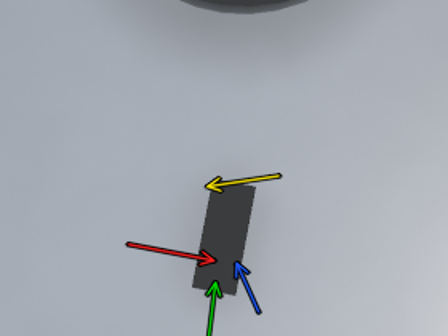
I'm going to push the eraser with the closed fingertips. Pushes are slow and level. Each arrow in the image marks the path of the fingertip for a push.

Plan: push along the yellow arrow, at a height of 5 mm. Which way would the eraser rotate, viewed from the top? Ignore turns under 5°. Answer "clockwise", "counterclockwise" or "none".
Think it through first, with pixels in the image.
The push goes from [279, 175] to [207, 186].
In the image, it goes mostly left.
The center of mass is at [224, 237].
The push's line passes above the center of mass.
Pushing left, above the center of mass, turns it counterclockwise.
Answer: counterclockwise
